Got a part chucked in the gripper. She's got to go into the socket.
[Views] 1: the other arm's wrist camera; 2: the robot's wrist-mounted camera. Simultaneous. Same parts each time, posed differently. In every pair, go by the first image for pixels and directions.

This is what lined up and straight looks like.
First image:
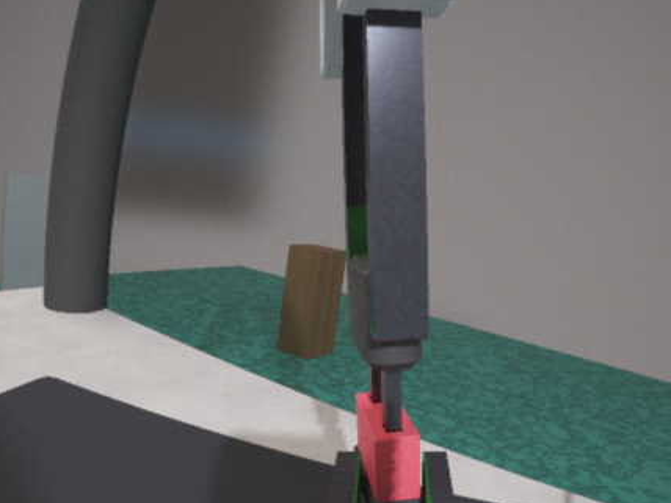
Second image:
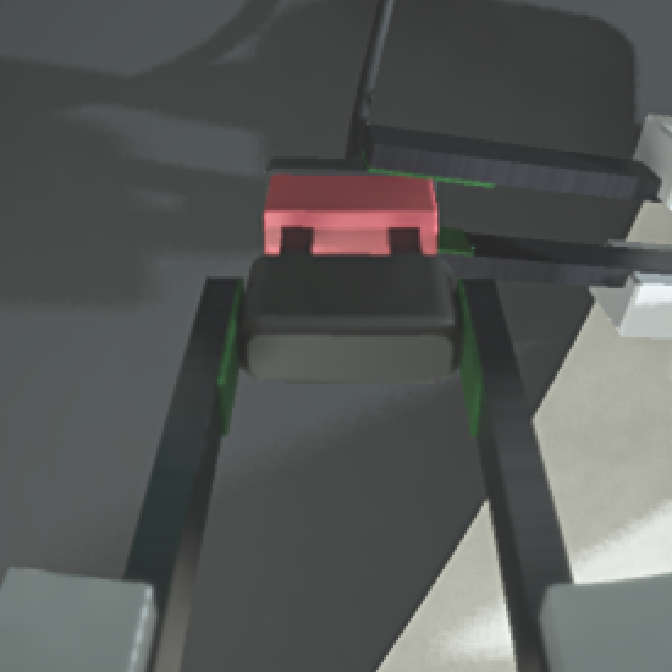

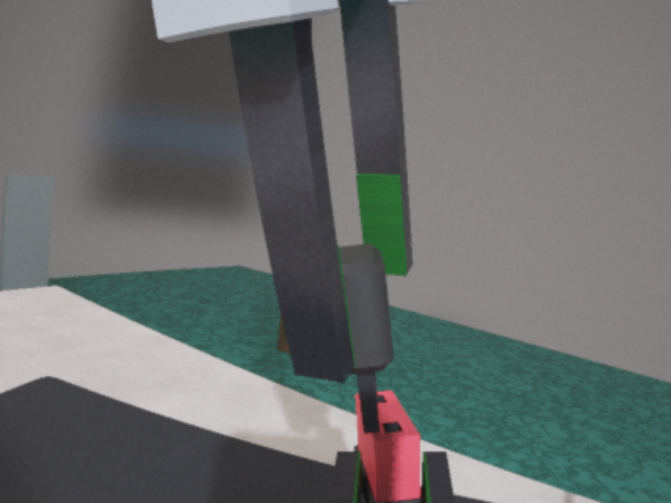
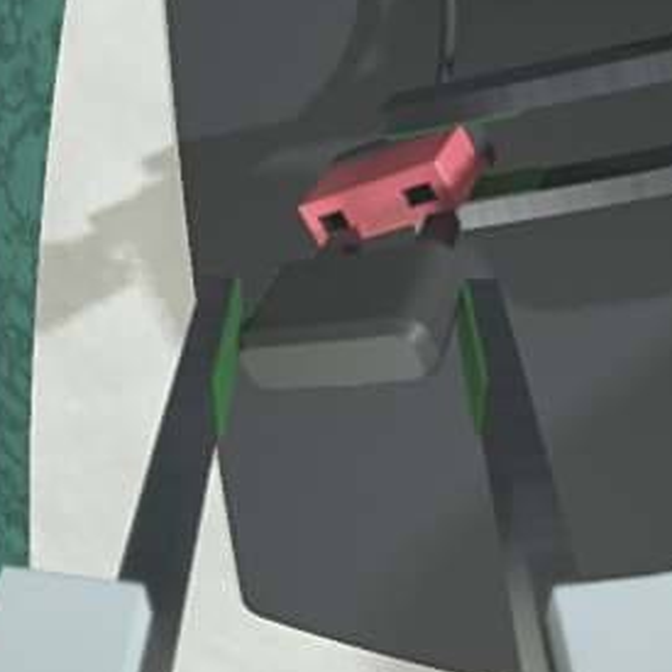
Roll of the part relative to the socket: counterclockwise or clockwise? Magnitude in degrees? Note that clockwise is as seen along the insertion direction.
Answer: clockwise, 8 degrees
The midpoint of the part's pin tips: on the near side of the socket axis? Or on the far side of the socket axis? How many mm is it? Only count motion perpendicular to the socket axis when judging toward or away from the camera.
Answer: near side, 4.3 mm
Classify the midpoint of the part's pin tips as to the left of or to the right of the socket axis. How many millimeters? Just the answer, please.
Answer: left, 3.5 mm
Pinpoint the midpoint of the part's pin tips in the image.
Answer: (371, 410)

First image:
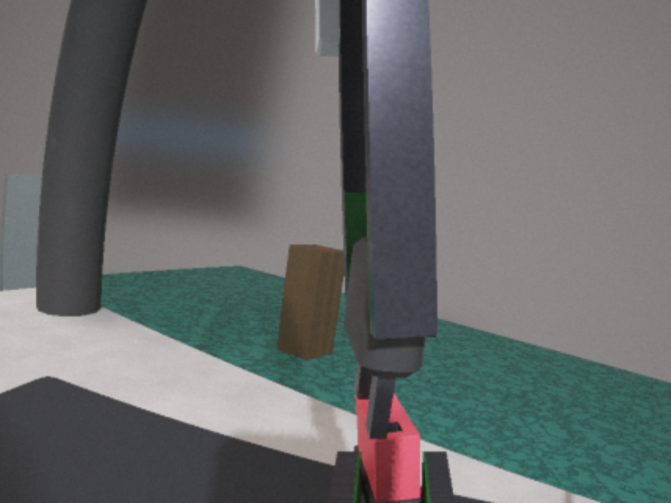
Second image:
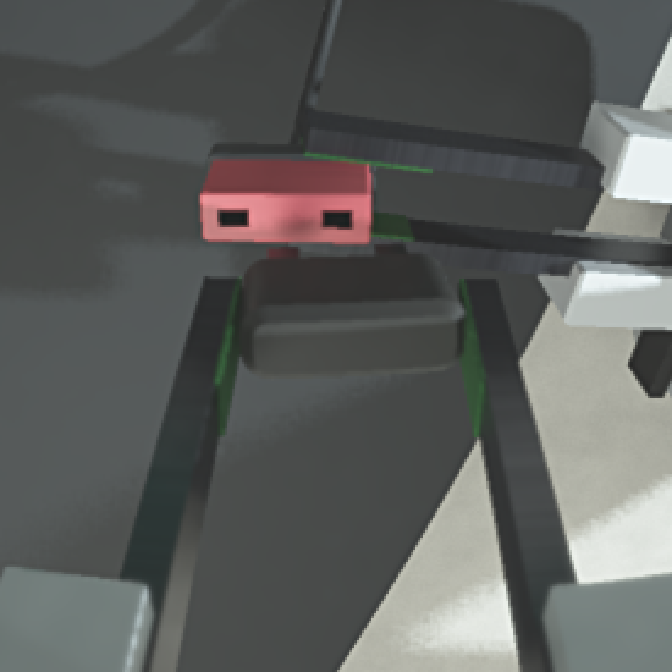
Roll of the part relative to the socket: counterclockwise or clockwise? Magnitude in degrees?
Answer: 0 degrees
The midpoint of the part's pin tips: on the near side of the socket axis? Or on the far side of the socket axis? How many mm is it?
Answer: near side, 11.6 mm
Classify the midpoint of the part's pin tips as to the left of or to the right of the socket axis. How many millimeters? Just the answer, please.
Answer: left, 4.1 mm
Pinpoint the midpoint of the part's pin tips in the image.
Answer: (368, 413)
